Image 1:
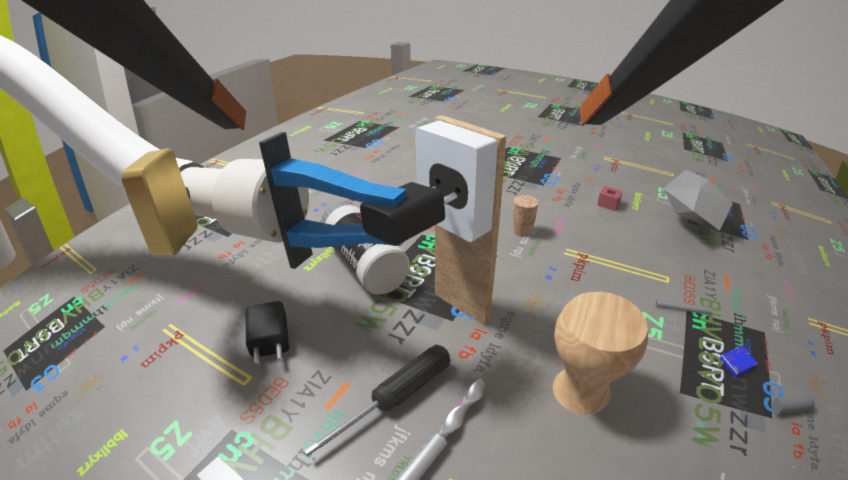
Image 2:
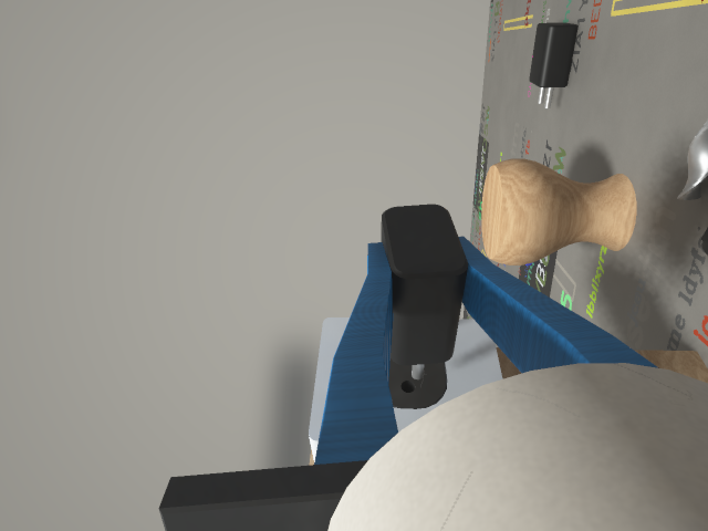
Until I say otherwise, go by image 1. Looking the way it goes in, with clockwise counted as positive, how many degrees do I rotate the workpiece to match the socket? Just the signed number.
+7

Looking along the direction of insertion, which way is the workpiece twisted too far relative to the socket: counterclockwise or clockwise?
counterclockwise

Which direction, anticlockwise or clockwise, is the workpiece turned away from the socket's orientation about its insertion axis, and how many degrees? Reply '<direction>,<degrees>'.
anticlockwise,7

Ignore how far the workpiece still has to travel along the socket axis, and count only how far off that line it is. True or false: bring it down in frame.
False

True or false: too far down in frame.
True
